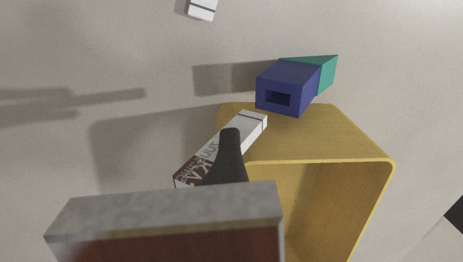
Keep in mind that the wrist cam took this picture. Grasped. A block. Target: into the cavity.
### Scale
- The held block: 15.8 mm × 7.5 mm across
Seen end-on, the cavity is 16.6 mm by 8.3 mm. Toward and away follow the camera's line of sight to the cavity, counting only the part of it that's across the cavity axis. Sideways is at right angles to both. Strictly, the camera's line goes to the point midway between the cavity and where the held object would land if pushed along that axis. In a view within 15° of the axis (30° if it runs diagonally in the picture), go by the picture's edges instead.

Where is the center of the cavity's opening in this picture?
[277, 98]
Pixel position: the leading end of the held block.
[255, 116]
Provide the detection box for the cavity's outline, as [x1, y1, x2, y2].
[264, 89, 290, 106]
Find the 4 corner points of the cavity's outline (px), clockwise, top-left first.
[265, 89], [290, 94], [289, 106], [264, 101]
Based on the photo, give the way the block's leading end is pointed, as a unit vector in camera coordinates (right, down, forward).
[0.50, -0.50, 0.70]
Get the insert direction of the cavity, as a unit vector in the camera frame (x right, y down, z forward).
[0.49, -0.46, 0.74]
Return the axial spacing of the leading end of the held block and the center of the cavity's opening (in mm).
21.1
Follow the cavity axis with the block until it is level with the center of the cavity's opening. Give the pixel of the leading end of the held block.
[269, 103]
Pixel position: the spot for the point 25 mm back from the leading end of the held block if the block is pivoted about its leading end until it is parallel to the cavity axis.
[234, 137]
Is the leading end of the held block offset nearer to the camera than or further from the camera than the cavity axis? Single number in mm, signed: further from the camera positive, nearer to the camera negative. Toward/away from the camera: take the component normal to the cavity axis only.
6.7
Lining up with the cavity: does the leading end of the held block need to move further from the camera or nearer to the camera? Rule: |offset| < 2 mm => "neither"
nearer
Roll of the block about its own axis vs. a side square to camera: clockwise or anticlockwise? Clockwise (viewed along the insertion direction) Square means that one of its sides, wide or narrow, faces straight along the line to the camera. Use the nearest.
anticlockwise
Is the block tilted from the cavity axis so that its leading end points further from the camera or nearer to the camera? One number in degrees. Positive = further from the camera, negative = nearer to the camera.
-3
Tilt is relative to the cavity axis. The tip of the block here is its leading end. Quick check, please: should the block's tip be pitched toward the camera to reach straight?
No
